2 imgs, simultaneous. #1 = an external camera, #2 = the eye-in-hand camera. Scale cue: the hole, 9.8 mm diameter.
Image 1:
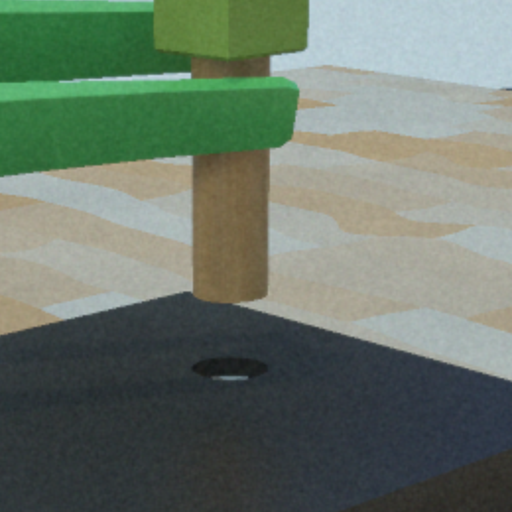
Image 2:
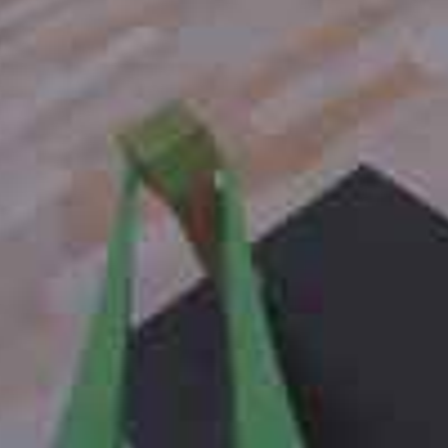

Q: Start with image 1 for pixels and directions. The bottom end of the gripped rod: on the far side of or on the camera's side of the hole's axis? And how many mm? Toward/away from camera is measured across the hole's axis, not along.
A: 0.0 mm
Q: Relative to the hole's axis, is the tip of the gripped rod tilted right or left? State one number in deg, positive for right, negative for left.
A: 0
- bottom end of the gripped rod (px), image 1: (230, 293)
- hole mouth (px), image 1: (230, 368)
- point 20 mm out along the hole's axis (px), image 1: (230, 212)
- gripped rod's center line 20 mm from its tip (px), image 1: (230, 132)
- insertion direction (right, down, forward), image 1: [0.02, 0.93, 0.37]
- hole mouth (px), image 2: (258, 325)
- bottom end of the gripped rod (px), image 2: (240, 289)
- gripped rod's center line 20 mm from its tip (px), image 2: (201, 212)
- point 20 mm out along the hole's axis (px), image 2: (221, 250)
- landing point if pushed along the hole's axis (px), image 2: (258, 325)
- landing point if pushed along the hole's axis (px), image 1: (230, 368)
